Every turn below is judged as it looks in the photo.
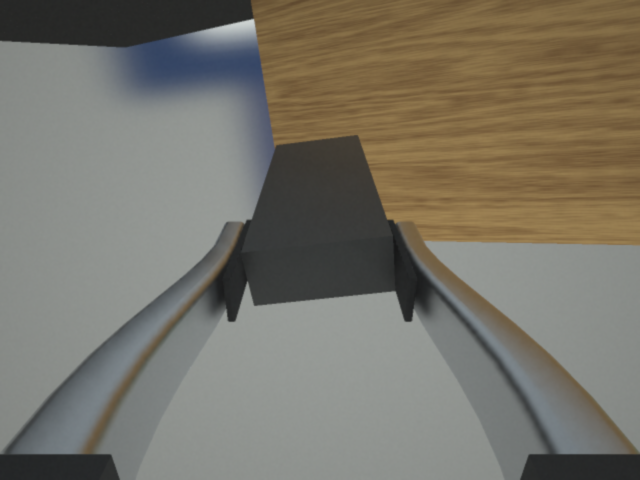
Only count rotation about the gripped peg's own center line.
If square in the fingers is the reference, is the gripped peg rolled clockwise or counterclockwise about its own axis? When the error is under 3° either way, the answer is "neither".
counterclockwise
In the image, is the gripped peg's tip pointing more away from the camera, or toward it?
away
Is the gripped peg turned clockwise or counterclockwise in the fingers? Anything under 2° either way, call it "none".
counterclockwise
